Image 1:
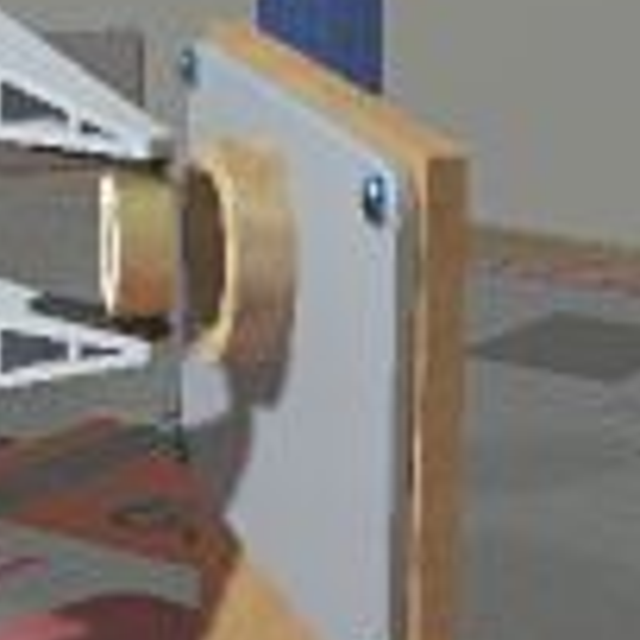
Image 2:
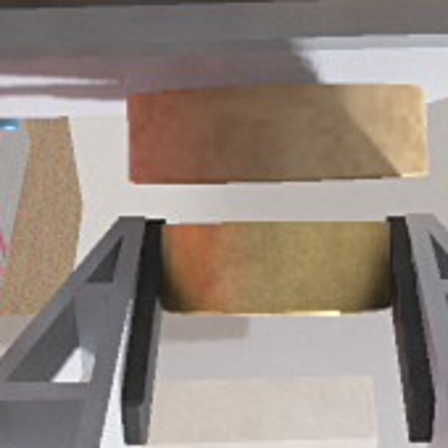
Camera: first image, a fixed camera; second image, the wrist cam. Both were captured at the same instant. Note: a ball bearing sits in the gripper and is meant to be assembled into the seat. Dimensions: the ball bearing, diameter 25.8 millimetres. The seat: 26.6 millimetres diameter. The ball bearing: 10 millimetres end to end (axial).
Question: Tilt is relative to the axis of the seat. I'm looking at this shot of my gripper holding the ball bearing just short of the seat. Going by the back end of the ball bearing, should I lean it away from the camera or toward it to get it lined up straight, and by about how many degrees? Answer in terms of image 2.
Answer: Away from the camera, 5°
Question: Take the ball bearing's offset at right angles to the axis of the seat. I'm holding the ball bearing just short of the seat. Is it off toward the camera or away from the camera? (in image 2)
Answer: It's off toward the camera.
